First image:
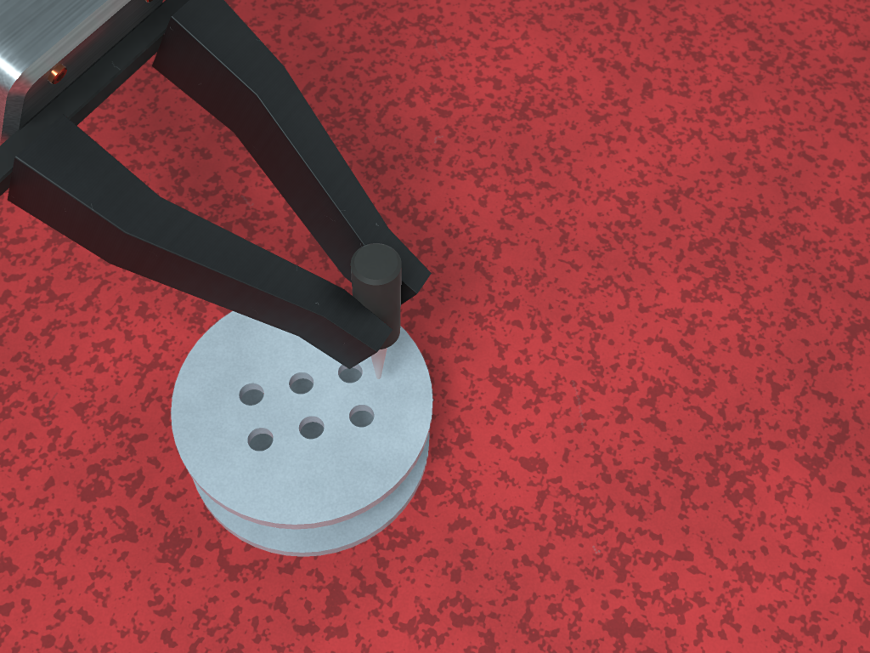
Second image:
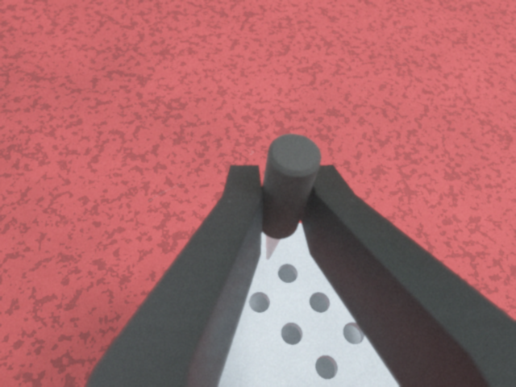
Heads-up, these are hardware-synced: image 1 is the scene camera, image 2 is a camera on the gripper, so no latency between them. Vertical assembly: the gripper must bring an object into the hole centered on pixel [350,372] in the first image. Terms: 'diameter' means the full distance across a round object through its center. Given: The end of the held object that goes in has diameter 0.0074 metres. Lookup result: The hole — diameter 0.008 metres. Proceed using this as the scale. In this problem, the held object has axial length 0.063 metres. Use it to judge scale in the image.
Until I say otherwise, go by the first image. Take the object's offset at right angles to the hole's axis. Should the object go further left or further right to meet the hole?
left

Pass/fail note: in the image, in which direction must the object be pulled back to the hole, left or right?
Left

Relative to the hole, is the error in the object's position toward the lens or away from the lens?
Toward the lens

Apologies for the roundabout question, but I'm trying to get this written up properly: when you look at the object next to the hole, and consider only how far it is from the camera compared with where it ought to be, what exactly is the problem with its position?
It's too close to the camera

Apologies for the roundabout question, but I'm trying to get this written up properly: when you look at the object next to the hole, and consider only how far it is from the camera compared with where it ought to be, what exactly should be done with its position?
Move it farther from the camera
